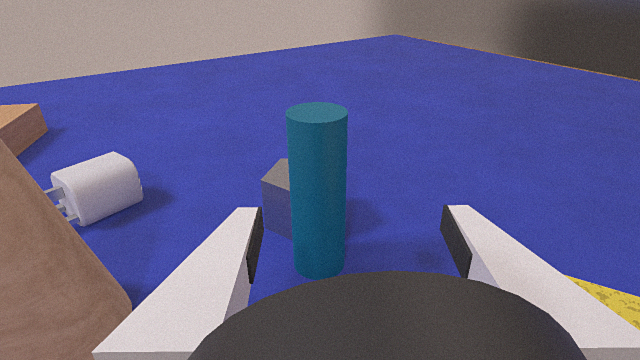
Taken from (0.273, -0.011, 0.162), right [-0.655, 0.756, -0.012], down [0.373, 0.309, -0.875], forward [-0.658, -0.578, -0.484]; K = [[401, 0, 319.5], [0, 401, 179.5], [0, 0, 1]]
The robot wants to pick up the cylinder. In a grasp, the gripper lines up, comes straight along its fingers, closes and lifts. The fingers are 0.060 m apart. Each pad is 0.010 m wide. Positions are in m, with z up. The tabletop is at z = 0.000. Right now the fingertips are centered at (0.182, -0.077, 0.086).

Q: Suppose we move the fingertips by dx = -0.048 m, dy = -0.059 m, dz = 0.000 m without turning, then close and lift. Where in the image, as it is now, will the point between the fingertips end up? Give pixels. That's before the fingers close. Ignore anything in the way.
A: (314, 133)

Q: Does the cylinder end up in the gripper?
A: Yes

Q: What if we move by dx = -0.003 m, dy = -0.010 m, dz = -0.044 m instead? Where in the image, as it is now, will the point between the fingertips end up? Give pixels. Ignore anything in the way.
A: (333, 295)

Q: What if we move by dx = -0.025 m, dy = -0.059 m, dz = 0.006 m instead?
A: (281, 136)

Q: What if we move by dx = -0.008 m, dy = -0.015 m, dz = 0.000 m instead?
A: (332, 193)

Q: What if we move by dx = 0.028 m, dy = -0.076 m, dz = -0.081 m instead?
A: (191, 320)

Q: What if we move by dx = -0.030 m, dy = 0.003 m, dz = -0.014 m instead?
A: (403, 215)

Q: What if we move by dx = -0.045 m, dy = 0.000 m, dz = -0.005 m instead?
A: (416, 181)

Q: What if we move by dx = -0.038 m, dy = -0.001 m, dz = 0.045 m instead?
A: (419, 62)
